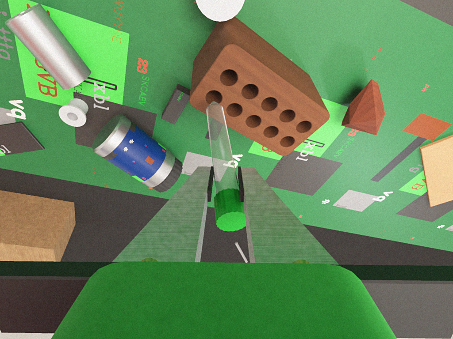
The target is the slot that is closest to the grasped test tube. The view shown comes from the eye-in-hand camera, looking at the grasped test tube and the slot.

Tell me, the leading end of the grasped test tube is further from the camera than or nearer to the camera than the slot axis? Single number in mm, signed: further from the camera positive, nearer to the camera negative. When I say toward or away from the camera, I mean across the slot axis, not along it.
0

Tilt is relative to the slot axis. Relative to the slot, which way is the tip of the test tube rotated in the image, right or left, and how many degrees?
Left, 4 degrees

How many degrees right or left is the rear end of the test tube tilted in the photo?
4° right.

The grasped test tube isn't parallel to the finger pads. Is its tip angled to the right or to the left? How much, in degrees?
7° left

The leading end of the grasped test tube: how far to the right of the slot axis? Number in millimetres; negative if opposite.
0

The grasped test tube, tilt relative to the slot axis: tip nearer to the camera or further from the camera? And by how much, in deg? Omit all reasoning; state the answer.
3° further

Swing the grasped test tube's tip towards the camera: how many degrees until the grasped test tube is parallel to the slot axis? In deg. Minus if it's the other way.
3
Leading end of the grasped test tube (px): (213, 103)
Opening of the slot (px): (213, 98)
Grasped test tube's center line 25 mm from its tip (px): (216, 122)
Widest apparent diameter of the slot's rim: 17 px
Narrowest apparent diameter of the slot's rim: 15 px
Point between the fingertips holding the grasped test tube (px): (225, 171)
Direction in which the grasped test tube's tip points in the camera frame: [-0.11, -0.69, 0.72]
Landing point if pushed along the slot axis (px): (213, 98)
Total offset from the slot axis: 0 mm
